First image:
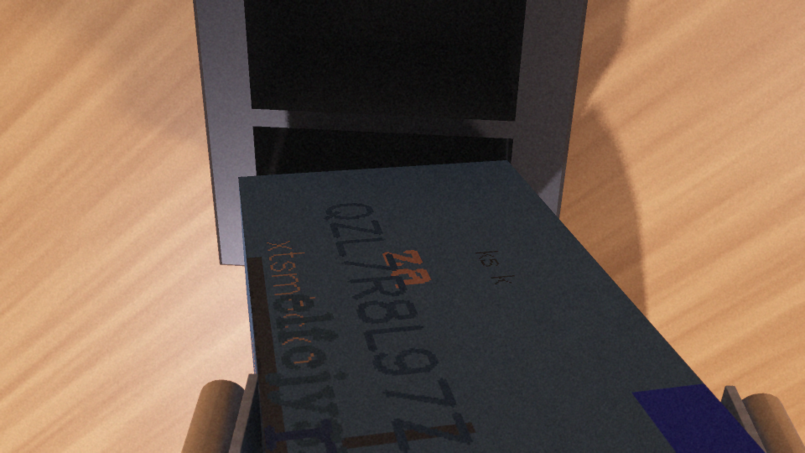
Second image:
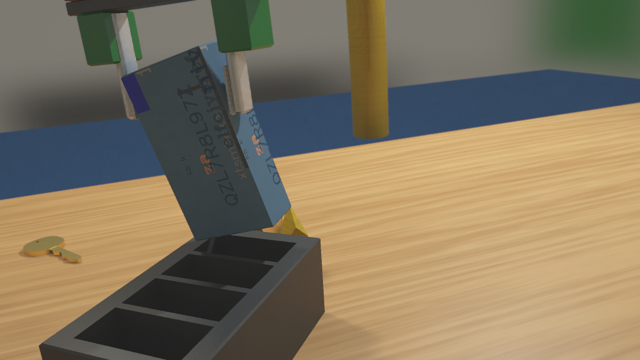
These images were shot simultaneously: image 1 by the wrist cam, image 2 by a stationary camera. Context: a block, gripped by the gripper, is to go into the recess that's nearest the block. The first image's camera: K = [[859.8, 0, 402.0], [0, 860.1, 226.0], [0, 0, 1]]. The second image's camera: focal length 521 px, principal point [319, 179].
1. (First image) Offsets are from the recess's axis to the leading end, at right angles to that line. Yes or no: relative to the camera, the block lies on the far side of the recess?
Yes

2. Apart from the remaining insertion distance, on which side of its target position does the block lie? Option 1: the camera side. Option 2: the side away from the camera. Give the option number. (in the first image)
2

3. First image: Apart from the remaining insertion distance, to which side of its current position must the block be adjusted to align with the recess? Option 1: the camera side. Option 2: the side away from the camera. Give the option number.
1

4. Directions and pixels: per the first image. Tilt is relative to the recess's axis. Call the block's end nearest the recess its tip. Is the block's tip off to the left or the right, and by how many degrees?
The left, 14.8°

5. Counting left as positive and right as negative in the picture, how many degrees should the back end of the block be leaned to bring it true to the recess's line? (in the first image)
14.8°

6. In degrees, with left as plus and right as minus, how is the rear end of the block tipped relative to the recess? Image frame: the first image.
-14.8°

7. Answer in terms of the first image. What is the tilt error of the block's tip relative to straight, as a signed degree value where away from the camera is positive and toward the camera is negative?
+7.5°

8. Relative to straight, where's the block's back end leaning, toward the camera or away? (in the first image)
It's leaning toward the camera.
